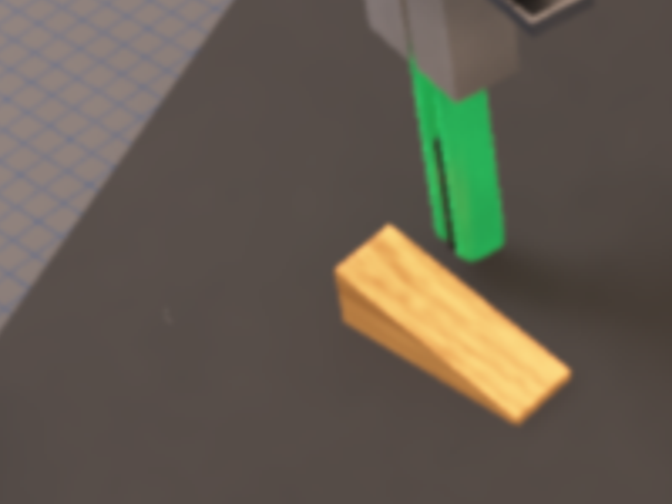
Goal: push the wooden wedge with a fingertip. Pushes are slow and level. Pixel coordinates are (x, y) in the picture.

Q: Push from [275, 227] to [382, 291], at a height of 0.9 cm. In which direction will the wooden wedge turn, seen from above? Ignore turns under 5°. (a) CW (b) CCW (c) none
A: c

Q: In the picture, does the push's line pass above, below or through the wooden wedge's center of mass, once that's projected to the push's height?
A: Through it
